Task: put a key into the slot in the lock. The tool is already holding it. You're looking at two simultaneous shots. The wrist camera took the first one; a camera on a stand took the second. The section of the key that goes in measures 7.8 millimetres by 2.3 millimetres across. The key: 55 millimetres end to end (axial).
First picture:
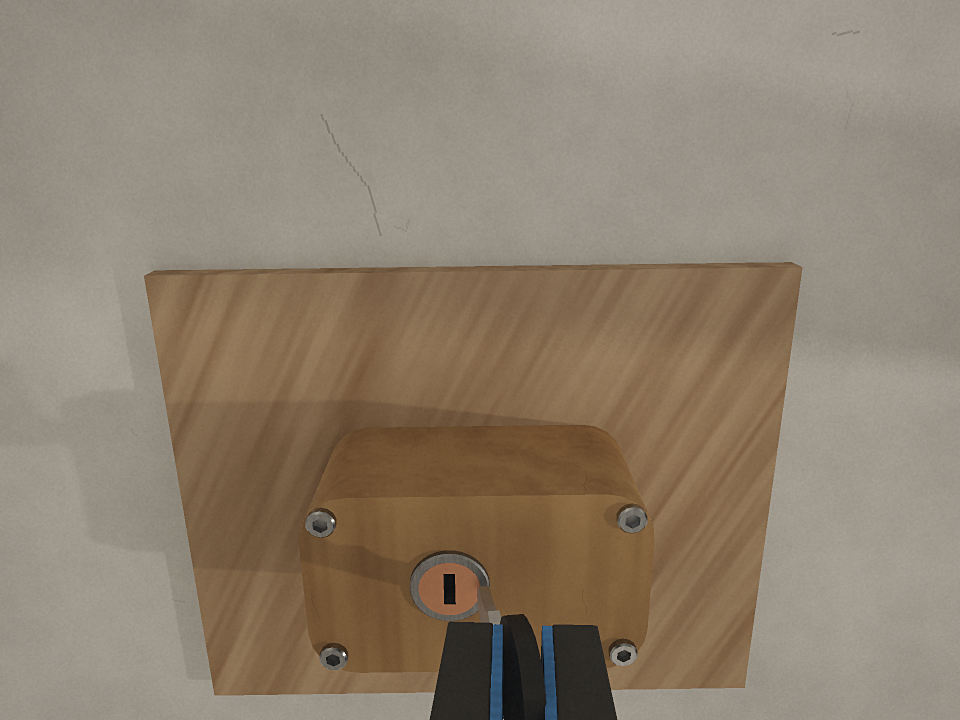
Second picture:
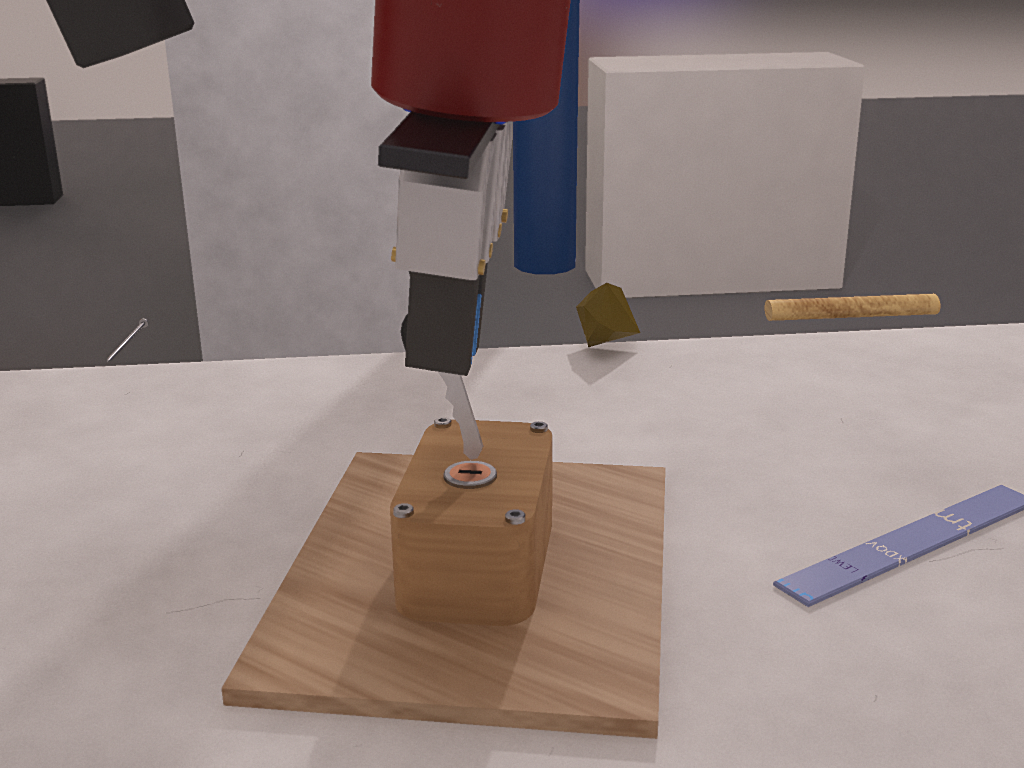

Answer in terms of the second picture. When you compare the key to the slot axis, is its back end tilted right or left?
left
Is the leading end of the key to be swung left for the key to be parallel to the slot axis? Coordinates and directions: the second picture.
yes
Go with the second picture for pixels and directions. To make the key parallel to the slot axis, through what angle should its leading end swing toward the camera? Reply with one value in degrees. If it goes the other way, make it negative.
-11
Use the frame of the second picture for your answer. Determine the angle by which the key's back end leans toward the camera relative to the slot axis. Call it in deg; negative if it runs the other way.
-11
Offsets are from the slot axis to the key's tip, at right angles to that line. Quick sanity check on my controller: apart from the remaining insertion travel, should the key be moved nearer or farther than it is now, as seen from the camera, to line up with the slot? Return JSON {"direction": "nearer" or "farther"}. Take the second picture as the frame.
{"direction": "nearer"}
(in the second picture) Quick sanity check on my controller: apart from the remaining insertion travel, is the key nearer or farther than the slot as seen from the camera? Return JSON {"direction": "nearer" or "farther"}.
{"direction": "farther"}
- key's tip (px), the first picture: (482, 595)
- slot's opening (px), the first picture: (449, 589)
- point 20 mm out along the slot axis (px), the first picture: (446, 654)
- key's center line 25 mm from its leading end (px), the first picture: (501, 643)
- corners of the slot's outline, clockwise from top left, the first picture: (443, 574), (454, 573), (455, 604), (444, 604)
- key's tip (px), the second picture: (474, 458)
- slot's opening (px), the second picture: (470, 472)
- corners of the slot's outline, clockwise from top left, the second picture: (459, 469), (482, 470), (481, 474), (457, 473)
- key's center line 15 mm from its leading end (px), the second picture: (461, 416)
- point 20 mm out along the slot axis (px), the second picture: (468, 417)
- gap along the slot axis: 1.7 mm
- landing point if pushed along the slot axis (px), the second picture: (474, 462)
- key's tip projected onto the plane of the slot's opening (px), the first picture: (482, 590)
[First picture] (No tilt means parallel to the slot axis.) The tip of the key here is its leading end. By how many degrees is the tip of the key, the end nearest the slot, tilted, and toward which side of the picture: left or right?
7° to the left
